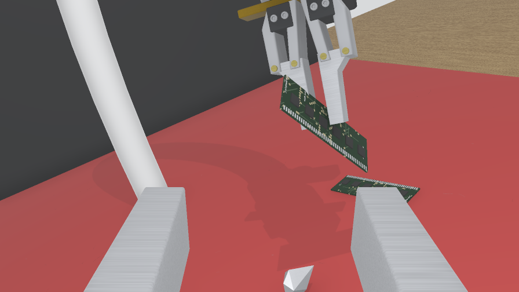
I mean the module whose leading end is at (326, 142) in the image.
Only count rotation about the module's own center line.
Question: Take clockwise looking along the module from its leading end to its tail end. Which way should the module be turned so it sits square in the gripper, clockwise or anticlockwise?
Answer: Clockwise

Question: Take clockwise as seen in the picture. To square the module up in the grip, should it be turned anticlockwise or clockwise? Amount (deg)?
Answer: Clockwise, 24°

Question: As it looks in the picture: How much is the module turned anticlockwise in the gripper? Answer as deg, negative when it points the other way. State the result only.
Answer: 24

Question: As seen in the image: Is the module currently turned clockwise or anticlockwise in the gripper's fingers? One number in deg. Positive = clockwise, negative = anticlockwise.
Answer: -24
